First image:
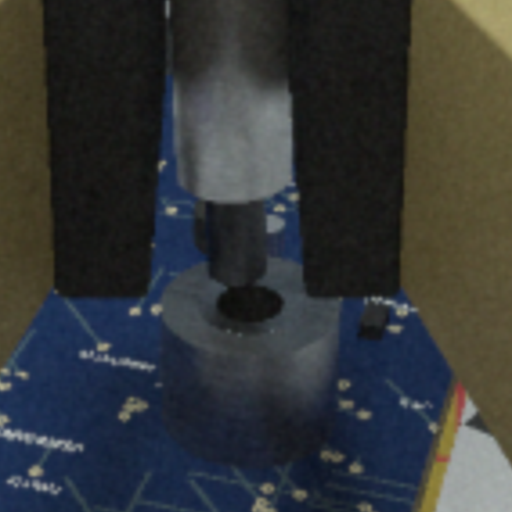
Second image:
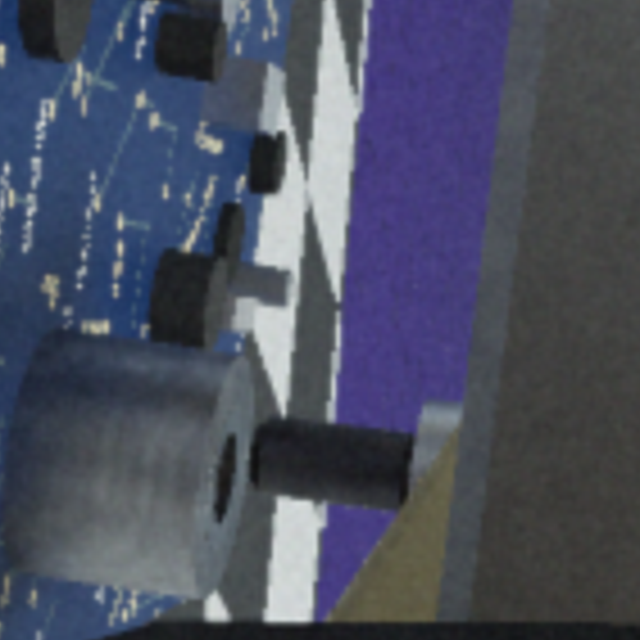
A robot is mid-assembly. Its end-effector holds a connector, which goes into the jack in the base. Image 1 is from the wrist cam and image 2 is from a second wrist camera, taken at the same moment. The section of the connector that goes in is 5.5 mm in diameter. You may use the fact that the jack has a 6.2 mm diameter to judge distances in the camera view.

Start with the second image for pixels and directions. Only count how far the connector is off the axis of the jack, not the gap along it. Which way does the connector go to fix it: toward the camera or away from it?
Toward the camera, 1.7 mm.
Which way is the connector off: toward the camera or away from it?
Away from the camera, 1.7 mm.
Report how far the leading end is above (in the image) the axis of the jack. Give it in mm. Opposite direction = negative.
+1.9
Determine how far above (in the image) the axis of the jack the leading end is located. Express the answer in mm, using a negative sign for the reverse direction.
+1.9
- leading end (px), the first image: [237, 277]
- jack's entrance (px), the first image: [250, 303]
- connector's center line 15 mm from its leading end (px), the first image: [233, 134]
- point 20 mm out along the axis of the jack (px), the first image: [251, 109]
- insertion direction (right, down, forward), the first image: [0.00, 0.93, 0.37]
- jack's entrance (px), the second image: [225, 478]
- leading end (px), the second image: [254, 453]
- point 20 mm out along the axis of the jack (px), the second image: [525, 523]
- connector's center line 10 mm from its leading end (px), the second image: [403, 472]
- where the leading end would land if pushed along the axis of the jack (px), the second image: [234, 450]
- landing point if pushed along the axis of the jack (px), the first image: [237, 289]
